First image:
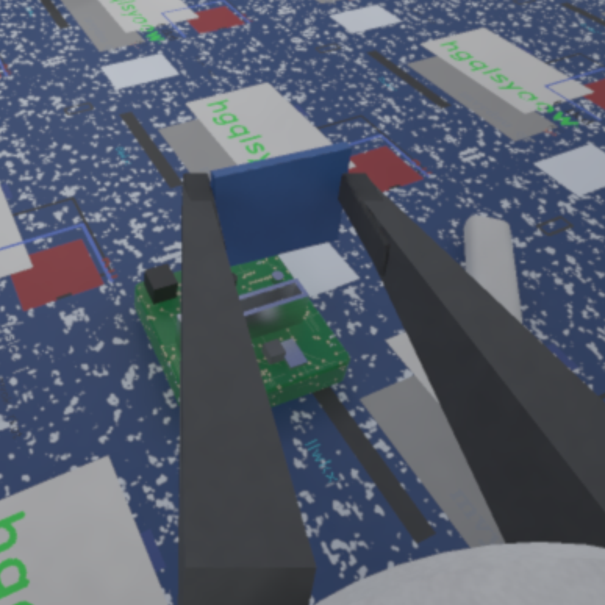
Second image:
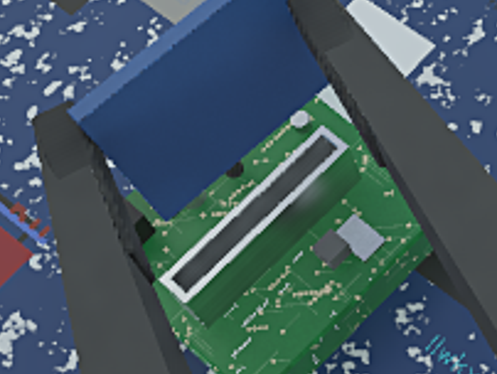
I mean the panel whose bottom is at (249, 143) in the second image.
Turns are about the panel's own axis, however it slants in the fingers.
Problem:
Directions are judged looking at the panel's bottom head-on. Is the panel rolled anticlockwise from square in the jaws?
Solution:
no
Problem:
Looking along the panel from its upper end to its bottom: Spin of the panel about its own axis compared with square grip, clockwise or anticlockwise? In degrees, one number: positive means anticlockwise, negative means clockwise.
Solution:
15.2
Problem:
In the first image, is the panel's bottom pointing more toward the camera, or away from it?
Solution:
away
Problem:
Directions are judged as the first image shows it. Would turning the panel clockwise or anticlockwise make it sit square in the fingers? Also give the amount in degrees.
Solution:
clockwise, 15.2°
